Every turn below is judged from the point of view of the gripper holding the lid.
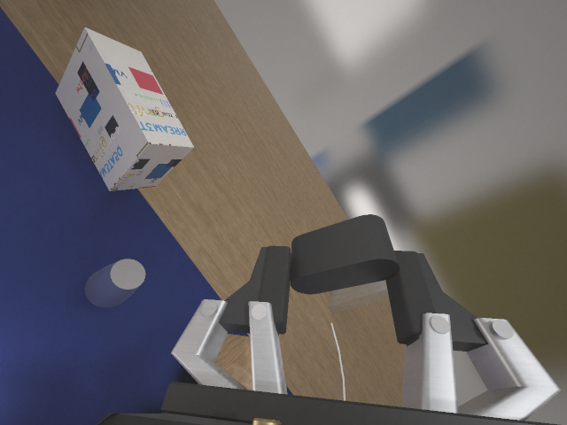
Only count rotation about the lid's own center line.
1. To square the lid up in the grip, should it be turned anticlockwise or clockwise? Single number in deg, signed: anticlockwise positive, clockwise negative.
-26.1
